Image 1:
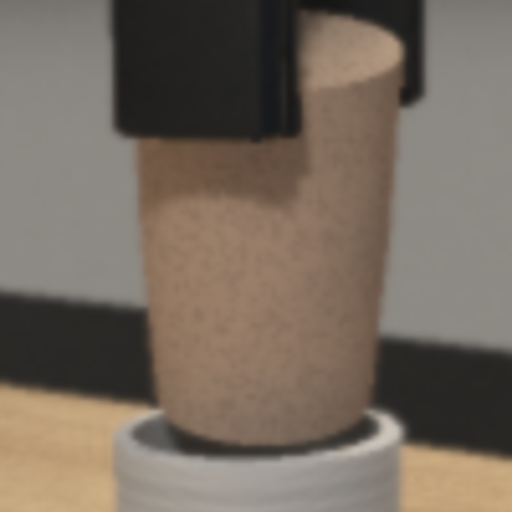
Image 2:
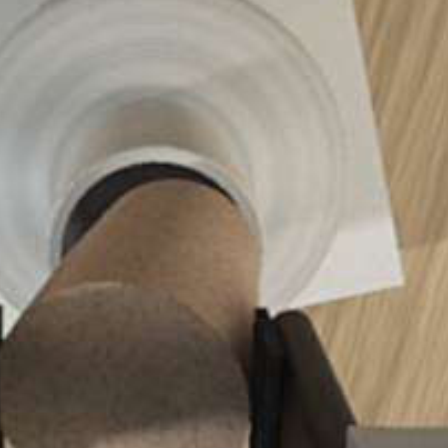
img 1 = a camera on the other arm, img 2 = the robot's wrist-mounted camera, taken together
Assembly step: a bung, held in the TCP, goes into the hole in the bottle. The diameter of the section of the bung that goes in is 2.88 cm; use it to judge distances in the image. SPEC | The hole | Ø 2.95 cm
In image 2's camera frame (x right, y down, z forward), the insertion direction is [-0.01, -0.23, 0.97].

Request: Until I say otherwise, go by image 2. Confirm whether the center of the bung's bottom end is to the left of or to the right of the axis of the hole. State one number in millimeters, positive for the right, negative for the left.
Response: 3
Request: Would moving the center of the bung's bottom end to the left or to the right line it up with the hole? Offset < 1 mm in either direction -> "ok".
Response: Left
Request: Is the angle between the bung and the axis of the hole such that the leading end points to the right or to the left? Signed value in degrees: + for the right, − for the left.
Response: 12
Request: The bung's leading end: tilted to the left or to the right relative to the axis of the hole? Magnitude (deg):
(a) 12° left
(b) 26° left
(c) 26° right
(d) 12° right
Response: d
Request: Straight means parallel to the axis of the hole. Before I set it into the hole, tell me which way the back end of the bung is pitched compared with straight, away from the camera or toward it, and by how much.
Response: Away from the camera by 6°
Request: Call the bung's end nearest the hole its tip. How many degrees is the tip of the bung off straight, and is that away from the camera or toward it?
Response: 6°, toward the camera
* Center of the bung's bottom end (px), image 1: (263, 398)
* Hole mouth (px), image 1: (256, 429)
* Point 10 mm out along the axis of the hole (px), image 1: (254, 345)
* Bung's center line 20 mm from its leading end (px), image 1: (264, 241)
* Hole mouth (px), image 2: (156, 254)
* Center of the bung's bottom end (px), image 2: (177, 257)
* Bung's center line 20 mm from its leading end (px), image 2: (153, 315)
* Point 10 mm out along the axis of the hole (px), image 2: (157, 274)
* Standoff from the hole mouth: 3 mm
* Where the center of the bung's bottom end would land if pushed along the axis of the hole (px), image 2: (176, 252)
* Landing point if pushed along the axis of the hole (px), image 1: (264, 423)
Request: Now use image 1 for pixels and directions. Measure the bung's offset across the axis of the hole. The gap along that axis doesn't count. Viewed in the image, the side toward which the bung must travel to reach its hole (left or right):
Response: Left
